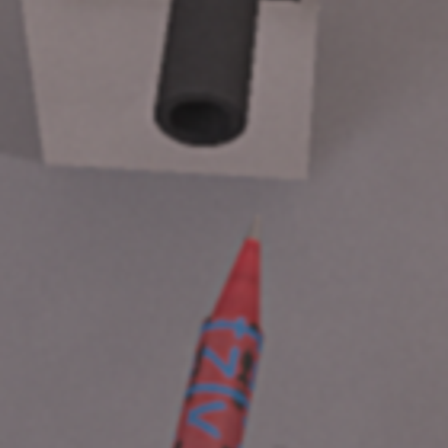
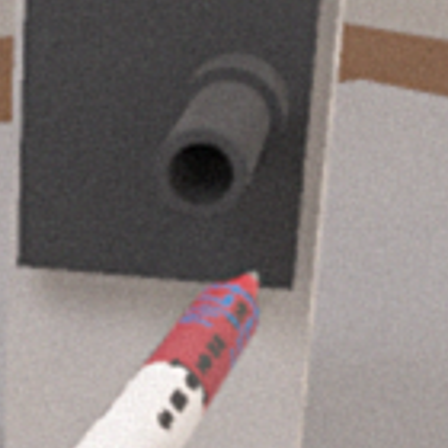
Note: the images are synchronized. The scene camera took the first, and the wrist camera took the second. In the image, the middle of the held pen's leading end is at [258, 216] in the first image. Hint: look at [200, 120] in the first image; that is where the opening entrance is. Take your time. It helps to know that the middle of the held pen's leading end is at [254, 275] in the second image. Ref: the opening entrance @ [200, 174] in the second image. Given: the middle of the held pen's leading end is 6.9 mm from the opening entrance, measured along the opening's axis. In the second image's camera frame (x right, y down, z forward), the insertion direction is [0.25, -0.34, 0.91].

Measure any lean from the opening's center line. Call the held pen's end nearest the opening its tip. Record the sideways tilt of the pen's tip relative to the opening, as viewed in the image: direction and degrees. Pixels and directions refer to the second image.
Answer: Right, 6°
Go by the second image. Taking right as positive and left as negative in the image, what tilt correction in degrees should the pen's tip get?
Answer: -6°
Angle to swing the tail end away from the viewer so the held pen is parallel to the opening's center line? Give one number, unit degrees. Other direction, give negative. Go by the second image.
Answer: -2
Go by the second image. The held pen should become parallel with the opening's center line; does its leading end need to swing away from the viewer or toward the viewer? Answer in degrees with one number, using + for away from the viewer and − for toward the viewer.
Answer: 2
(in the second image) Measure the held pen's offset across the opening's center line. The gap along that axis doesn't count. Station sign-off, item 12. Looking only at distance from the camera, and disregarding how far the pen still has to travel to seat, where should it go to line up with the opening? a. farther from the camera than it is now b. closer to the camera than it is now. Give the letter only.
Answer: b
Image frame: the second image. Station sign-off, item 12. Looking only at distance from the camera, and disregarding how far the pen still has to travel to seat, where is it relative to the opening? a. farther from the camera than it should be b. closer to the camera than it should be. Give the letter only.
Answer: a
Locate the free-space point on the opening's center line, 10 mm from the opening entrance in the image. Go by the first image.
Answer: [192, 183]
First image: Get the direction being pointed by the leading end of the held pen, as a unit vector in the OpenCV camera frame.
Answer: [0.15, -0.69, 0.71]
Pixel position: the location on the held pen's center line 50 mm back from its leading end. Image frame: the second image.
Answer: [157, 411]
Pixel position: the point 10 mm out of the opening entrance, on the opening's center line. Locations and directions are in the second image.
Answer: [191, 191]
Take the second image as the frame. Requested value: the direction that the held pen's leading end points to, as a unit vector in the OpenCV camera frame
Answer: [0.36, -0.33, 0.87]
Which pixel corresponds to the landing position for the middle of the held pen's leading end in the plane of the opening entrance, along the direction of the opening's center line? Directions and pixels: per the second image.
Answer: [258, 260]
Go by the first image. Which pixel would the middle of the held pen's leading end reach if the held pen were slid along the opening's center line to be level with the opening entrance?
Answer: [262, 174]
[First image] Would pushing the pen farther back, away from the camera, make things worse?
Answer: Yes
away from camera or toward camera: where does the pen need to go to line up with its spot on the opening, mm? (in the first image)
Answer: toward camera, 10.4 mm
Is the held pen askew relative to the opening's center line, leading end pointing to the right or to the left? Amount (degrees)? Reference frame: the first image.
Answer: Right, 6 deg
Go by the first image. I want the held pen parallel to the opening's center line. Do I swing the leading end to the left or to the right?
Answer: Left
